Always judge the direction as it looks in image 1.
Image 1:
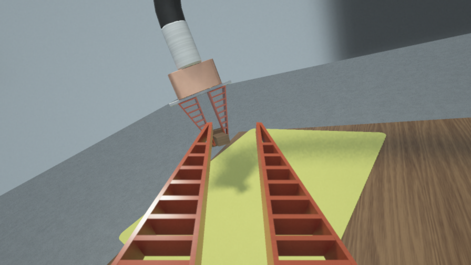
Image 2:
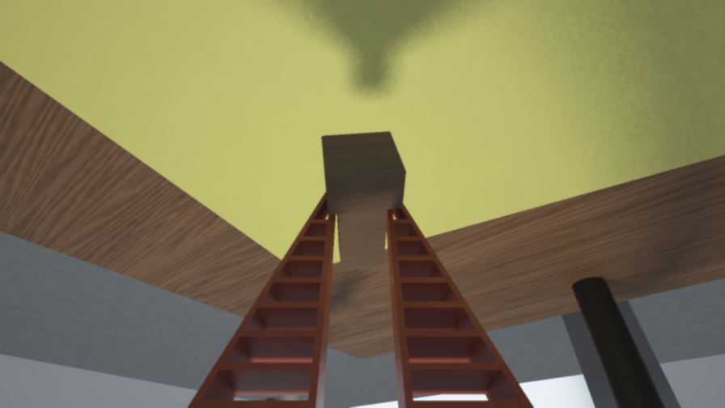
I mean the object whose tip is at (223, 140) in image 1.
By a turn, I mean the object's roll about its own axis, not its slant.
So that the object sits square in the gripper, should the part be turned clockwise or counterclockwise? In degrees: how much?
8° counterclockwise
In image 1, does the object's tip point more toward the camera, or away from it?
Toward
